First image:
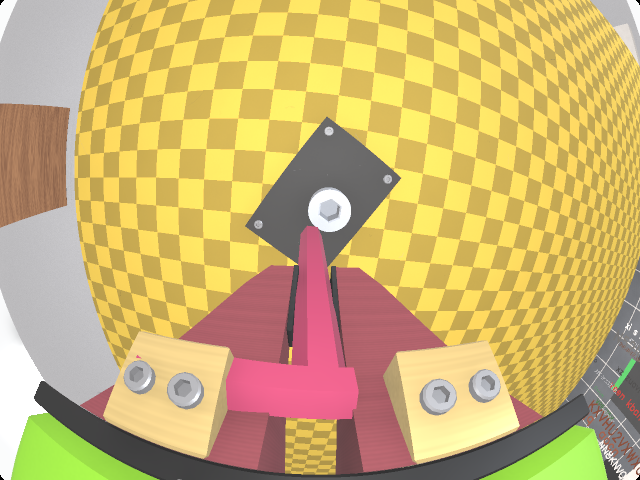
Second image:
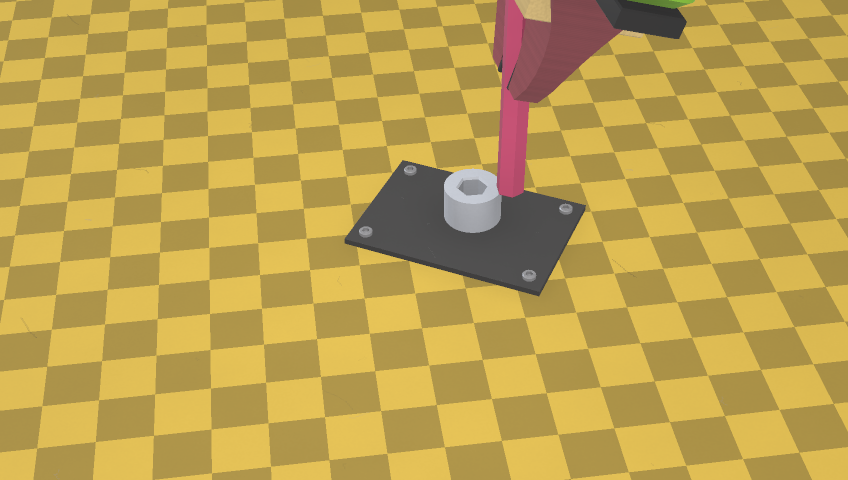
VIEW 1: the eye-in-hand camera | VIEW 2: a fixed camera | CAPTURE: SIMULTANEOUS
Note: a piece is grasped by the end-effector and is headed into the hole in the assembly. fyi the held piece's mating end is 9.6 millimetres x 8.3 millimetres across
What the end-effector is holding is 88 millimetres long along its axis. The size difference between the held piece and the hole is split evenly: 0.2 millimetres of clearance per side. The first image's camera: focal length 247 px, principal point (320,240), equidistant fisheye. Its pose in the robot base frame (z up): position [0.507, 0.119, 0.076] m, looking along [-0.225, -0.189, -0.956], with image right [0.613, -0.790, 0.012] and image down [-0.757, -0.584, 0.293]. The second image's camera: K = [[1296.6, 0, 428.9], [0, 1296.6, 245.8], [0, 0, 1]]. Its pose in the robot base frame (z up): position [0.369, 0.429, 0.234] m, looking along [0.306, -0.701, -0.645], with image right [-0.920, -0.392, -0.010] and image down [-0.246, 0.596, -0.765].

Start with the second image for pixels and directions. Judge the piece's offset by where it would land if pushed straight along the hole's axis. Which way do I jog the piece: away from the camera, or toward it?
away

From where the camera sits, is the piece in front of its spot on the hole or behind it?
in front

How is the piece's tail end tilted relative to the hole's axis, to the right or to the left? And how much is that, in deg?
0.9 deg right

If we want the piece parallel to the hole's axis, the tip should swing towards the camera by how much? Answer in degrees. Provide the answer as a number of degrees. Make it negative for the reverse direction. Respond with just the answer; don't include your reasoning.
-2.5

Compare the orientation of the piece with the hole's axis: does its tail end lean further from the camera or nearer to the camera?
further

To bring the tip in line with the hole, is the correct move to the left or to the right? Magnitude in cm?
1.3 cm left

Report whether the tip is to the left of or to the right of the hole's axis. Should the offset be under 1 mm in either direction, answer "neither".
right
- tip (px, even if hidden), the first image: (311,234)
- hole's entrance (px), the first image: (329,211)
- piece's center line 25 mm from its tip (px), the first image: (312,255)
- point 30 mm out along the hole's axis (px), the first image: (334,227)
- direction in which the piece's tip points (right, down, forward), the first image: [-0.05, -0.32, 0.95]
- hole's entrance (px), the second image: (472,185)
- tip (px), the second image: (509,190)
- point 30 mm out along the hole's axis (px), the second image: (473,112)
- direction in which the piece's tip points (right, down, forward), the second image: [-0.01, 0.79, 0.61]
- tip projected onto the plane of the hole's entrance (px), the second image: (509,195)
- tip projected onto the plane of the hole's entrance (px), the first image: (311,233)

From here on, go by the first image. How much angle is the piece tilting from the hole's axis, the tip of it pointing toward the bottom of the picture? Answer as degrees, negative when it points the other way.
-1.6

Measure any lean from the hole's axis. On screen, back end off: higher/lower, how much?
Lower, 1.6°

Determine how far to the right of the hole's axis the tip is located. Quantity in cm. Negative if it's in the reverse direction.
-0.8

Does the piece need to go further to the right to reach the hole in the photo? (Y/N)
Y
